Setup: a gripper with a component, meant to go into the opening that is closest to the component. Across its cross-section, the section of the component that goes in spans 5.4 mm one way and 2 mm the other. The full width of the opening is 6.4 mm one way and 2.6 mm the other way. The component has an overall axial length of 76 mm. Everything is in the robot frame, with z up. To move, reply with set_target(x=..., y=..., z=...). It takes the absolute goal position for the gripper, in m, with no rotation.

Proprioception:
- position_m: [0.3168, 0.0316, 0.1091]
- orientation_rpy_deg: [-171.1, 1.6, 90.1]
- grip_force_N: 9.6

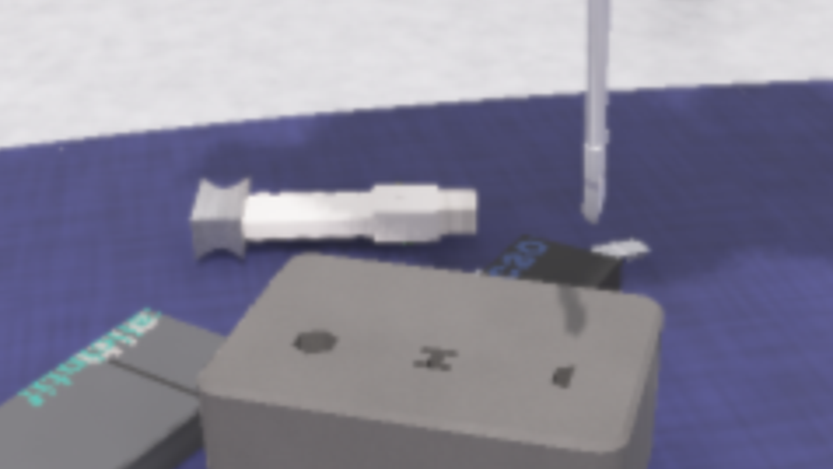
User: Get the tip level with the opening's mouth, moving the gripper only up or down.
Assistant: set_target(x=0.3168, y=0.0316, z=0.0820)

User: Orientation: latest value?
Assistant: [-171.1, 1.6, 90.1]

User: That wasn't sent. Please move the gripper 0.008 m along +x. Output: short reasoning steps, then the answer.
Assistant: Now at [0.3168, 0.0316, 0.1091]
Move by [0.0080, 0.0000, 0.0000]
x: 0.3168 + 0.0080 = 0.3248
y: 0.0316 + 0.0000 = 0.0316
z: 0.1091 + 0.0000 = 0.1091
Final answer: set_target(x=0.3248, y=0.0316, z=0.1091)
